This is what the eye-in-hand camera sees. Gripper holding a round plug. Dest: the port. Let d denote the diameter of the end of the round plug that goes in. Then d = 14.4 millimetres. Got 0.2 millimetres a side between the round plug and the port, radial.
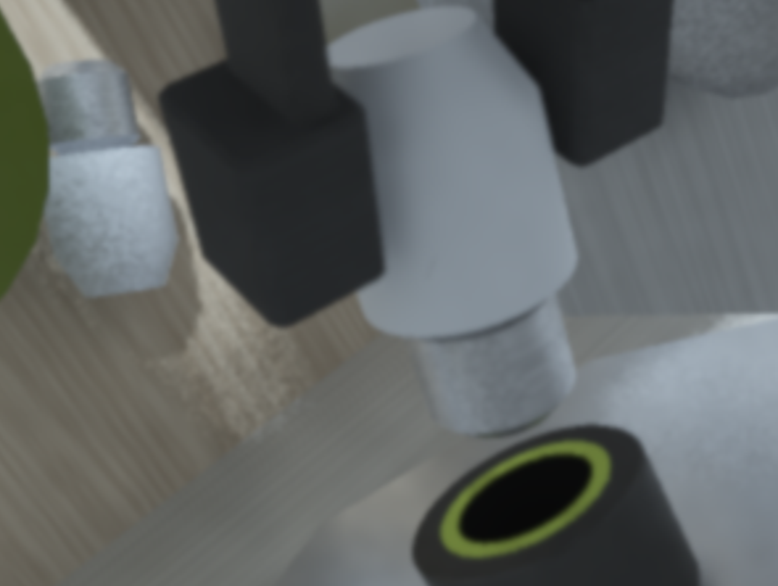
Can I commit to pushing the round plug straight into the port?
No. Swing the round plug's back end 9 degrees left and 9 degrees away from the camera, pivoting on its leading end. Shift the round plug 2.5 mm left and 0.8 mm towards the camera. Then slide it straight in.
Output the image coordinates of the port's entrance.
[524, 496]
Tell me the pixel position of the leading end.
[506, 407]
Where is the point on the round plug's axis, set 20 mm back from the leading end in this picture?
[451, 218]
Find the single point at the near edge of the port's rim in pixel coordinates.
[540, 529]
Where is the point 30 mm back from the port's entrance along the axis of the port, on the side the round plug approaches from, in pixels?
[381, 227]
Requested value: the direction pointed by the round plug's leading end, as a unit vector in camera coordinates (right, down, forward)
[0.22, 0.79, 0.56]
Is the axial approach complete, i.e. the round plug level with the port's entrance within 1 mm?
no
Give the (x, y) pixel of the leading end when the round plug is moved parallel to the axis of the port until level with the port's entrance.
[545, 482]
